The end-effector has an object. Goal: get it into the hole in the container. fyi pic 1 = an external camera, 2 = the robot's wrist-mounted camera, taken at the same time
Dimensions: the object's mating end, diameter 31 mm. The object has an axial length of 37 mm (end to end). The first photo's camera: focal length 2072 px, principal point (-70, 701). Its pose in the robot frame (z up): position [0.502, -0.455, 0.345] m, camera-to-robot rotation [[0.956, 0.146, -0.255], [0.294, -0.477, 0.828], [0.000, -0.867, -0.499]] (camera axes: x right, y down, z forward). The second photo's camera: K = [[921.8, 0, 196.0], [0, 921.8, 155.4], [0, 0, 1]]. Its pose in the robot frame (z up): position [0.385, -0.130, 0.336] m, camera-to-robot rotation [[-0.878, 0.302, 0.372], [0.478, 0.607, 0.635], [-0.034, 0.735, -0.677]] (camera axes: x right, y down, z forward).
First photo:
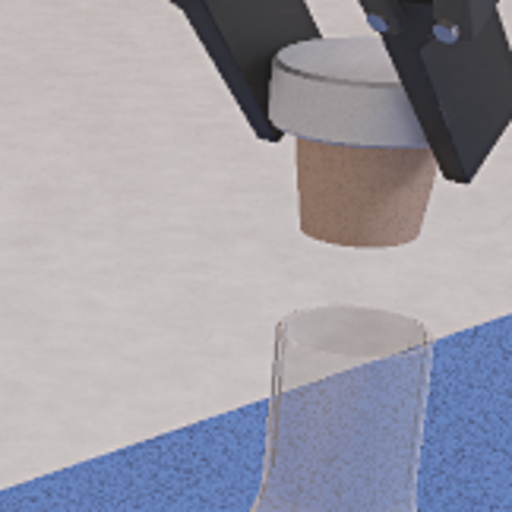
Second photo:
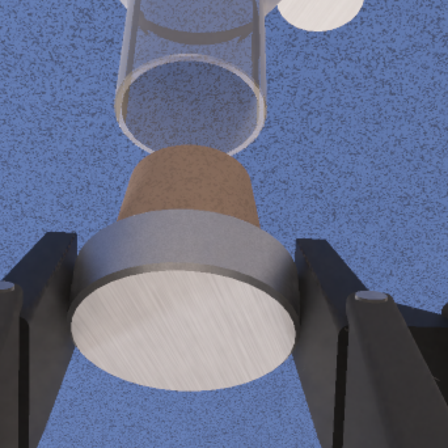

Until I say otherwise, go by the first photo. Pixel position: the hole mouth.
(354, 330)

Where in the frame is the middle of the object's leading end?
(359, 229)

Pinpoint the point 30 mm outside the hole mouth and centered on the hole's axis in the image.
(369, 198)

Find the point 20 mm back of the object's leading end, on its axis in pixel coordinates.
(369, 138)

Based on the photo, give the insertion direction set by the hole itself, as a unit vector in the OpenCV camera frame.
[0.00, 0.87, 0.50]

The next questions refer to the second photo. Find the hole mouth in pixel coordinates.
(190, 112)

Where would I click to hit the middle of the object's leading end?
(190, 186)

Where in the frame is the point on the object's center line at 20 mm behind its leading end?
(186, 263)

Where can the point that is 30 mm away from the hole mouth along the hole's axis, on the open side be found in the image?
(184, 214)

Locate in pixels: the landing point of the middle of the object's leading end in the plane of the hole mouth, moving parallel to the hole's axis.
(194, 110)

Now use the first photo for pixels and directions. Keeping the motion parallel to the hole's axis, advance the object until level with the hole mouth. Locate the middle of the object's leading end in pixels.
(349, 330)

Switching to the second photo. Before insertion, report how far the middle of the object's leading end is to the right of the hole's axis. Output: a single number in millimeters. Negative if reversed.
+0.9

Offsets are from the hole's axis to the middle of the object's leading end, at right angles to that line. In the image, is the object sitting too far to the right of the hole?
Yes
